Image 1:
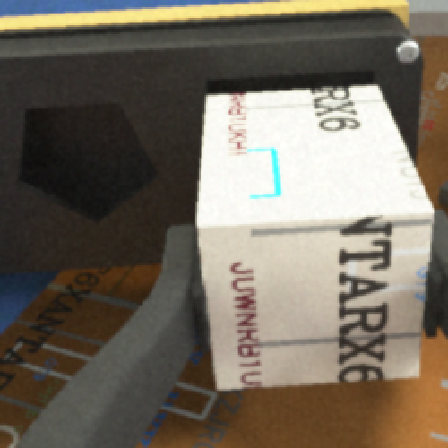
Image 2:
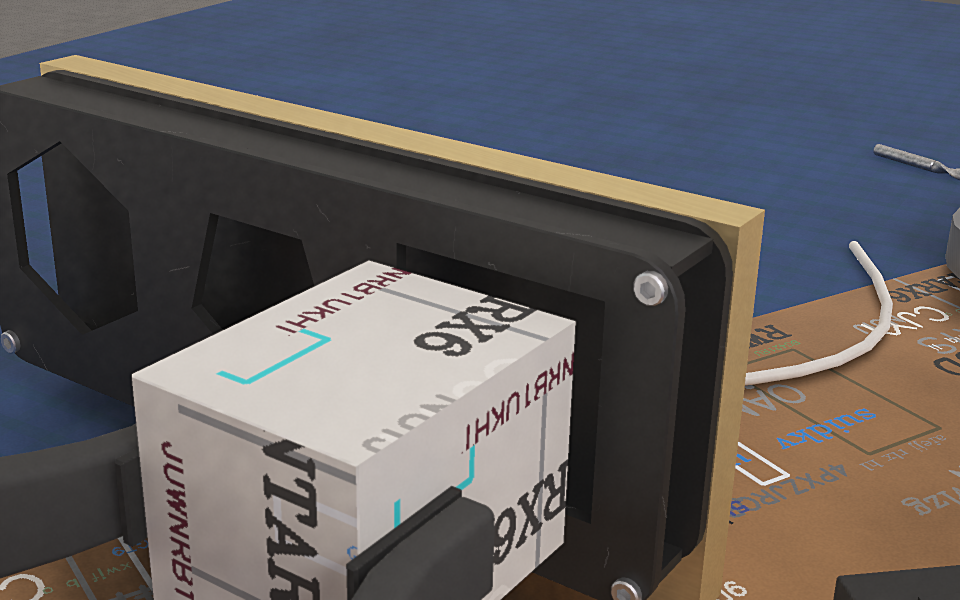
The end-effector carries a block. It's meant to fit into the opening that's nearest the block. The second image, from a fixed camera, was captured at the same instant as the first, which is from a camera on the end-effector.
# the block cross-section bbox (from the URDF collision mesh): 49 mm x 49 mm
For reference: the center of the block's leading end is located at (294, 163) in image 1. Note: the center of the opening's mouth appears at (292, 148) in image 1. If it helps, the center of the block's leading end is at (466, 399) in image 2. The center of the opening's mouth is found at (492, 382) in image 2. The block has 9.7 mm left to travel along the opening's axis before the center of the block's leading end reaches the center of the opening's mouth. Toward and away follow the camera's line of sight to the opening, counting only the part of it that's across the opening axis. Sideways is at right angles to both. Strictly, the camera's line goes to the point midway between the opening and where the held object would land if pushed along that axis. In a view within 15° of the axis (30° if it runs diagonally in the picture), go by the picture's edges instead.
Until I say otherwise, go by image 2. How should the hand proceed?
It's lined up and straight, so slide it straight in.
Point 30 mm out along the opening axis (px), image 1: (300, 200)
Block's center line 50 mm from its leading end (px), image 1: (310, 268)
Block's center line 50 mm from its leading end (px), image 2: (300, 510)
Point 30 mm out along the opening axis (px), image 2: (404, 440)
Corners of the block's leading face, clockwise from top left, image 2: (369, 260), (576, 320), (564, 542), (373, 466)
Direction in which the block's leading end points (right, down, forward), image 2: [0.57, -0.33, 0.76]
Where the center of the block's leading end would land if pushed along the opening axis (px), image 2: (492, 382)
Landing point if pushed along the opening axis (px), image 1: (292, 148)
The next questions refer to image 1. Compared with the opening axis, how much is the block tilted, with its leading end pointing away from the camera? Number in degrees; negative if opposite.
0
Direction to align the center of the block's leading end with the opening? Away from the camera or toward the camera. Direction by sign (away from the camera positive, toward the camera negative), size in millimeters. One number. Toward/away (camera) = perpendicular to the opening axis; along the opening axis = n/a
0.0
